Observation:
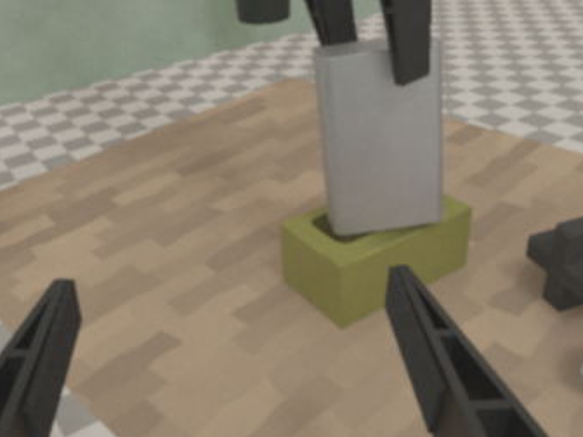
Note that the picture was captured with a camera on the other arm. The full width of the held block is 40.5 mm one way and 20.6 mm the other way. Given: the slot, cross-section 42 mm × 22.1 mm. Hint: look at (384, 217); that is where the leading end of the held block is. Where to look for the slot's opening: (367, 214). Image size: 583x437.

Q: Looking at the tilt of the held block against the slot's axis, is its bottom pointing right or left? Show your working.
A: Bottom at (384, 217)
50 mm back along its center line: (377, 84)
If it were straight, that would be at (388, 87)
The difference has a component of 11.5 px left
At about 3.03 px/mm, that's 11.5 / 3.03 = 3.8 mm
Its rear end leans asin(3.8 / 50) = 4° that way, so its bottom points right
Answer: right
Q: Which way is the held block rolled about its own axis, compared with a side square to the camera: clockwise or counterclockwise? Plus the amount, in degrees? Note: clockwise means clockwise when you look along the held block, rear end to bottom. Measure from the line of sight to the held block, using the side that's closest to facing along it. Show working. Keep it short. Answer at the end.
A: Across its bottom, its midline runs from (330, 225) to (438, 209)
Square to the camera, that would run from (329, 220) to (440, 214)
So it's rolled about 12° counterclockwise
Answer: counterclockwise, 12°
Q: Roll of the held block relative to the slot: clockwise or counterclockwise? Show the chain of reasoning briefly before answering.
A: Across its bottom, its midline runs from (330, 225) to (438, 209)
Matched to the slot, that would run from (341, 235) to (424, 200)
So it's rolled about 28° clockwise
Answer: clockwise
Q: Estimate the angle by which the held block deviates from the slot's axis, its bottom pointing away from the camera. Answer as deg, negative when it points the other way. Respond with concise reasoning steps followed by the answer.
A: If it were straight, the held block would be seen about 59° from end-on
It's seen about 64° from end-on
Its rear end leans 64 - 59 = 5° away from the camera, so its bottom points toward the camera
Answer: -5
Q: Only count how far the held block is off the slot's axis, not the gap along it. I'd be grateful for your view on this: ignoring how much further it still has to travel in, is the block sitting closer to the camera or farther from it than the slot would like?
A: closer
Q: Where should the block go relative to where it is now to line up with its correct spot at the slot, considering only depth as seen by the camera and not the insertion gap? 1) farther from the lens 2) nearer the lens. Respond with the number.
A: 1
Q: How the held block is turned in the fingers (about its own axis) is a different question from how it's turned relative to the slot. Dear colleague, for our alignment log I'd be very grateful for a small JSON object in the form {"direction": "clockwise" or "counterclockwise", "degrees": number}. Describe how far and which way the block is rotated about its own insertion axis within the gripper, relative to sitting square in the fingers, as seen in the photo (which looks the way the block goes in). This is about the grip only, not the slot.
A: {"direction": "clockwise", "degrees": 28}
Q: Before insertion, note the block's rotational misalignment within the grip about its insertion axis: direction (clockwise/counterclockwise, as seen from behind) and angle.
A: Clockwise, 28°
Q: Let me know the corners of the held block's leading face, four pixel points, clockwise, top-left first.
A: (326, 213), (429, 198), (446, 221), (334, 237)
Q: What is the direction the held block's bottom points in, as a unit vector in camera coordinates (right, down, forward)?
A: [0.12, 0.90, 0.43]
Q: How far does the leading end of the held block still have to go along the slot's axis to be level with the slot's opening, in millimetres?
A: 2.1 mm
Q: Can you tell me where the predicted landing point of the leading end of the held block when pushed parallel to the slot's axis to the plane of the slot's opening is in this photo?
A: (384, 222)
